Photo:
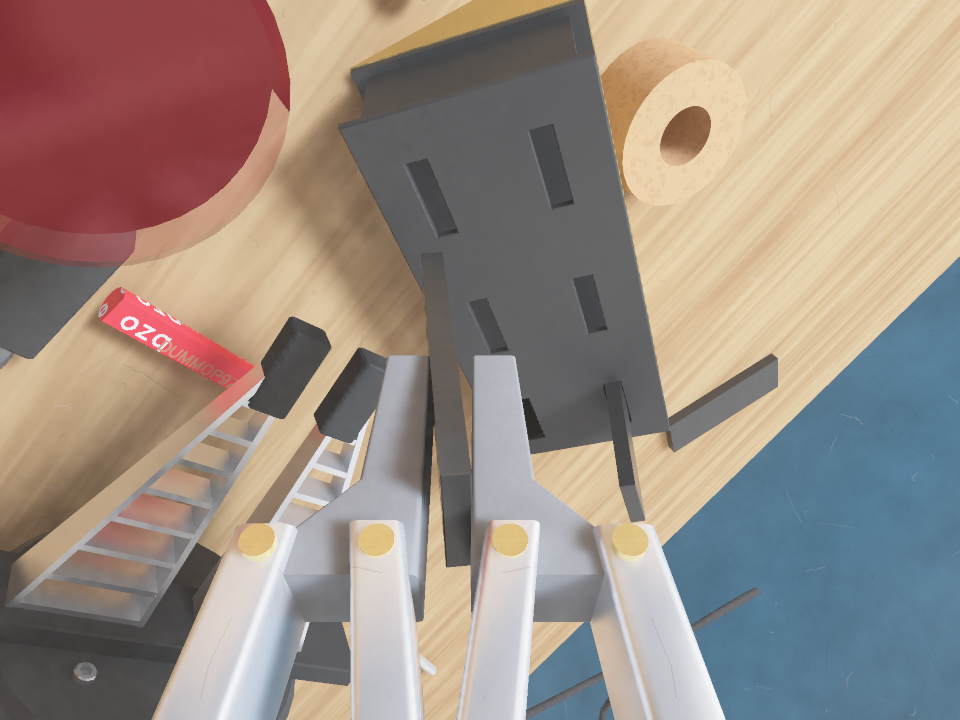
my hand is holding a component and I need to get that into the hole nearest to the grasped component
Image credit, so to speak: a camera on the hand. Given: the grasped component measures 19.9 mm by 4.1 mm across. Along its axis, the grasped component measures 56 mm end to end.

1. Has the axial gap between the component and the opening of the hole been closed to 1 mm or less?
No
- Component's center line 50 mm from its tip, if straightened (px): [420, 525]
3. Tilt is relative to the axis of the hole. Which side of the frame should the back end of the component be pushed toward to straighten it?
Left
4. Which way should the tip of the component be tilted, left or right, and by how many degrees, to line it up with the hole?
Right, 5 degrees
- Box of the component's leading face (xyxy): [420, 251, 446, 337]
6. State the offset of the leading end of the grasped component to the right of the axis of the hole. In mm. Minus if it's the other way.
1.6
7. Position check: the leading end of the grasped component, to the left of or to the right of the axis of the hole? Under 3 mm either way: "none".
none
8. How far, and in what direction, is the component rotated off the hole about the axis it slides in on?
17 degrees clockwise
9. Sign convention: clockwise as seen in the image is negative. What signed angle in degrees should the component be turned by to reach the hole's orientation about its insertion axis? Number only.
17
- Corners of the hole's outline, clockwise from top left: [404, 165], [426, 159], [457, 233], [437, 238]
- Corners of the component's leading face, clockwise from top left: [420, 252], [442, 251], [446, 335], [426, 337]
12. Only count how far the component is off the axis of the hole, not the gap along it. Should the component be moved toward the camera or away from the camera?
toward the camera
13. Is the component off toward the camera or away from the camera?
away from the camera
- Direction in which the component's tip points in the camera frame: [-0.11, -0.62, 0.78]
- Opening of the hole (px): [432, 200]
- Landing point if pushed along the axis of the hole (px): [439, 203]
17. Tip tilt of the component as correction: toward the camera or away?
As correction, the tip should be tilted 11° toward the camera.
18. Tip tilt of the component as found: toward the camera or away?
As found, the tip is tilted 11° away from the camera.
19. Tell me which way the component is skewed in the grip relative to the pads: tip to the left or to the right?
Left
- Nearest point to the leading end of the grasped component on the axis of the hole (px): [426, 292]
